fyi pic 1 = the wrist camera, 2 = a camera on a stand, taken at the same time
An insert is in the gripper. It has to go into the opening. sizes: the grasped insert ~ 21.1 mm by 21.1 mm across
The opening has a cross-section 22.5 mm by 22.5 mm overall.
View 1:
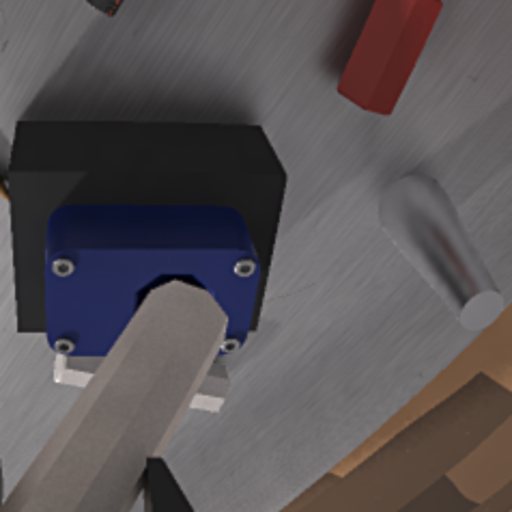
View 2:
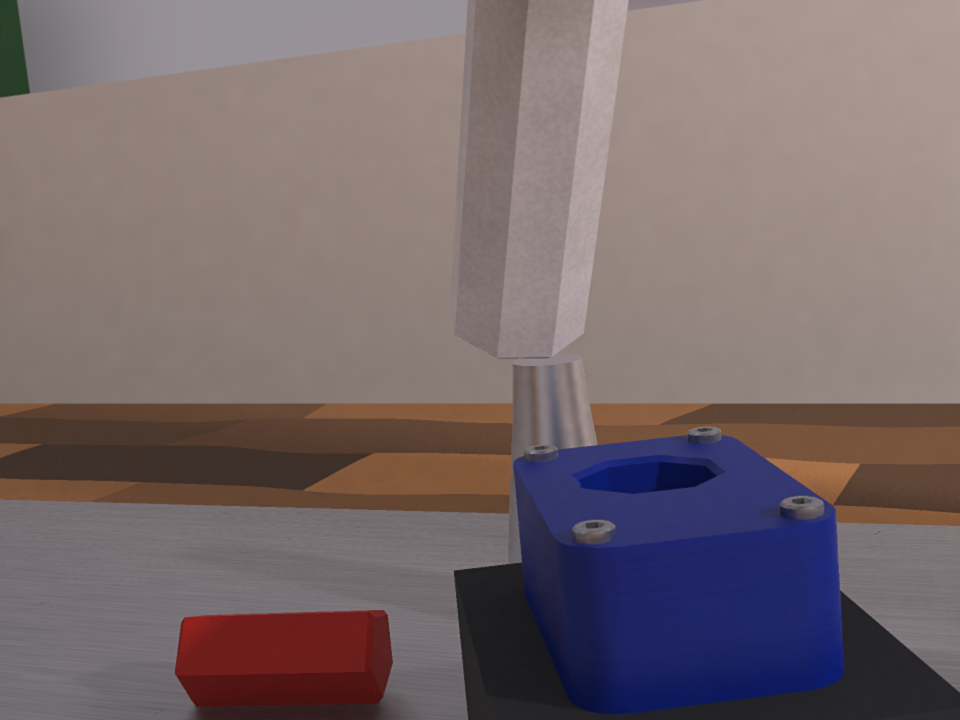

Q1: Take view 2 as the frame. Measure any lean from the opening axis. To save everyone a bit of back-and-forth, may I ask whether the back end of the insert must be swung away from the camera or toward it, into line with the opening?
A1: Away
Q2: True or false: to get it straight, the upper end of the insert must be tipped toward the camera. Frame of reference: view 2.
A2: False
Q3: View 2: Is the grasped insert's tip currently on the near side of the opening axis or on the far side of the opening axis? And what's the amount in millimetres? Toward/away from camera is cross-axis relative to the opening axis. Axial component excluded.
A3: Near side, 4 mm
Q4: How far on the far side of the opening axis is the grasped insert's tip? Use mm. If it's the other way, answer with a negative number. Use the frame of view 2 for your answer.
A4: -4
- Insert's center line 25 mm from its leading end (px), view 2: (528, 192)
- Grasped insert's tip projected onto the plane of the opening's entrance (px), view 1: (176, 251)
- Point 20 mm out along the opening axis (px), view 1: (181, 350)
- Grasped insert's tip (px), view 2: (515, 324)
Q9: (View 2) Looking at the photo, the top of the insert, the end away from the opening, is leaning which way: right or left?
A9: right
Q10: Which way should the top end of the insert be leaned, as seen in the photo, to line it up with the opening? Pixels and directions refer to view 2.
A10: Left
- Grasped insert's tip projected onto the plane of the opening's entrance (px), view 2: (529, 487)
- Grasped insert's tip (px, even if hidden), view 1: (189, 313)
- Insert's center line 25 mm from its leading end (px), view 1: (148, 380)
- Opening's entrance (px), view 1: (173, 305)
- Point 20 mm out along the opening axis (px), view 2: (638, 357)
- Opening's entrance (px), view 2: (647, 473)
